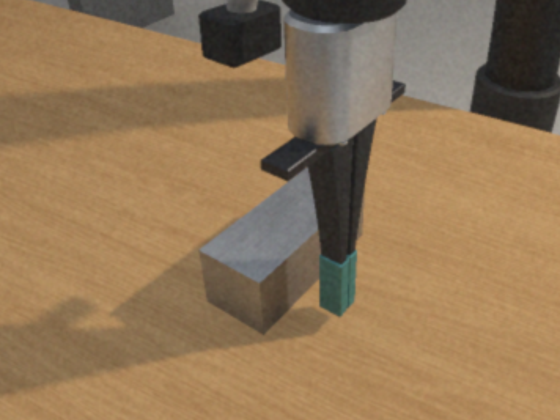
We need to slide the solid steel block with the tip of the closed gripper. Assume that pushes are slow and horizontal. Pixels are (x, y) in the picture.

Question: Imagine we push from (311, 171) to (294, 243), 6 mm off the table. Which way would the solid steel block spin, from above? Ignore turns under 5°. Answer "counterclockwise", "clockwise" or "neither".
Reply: clockwise
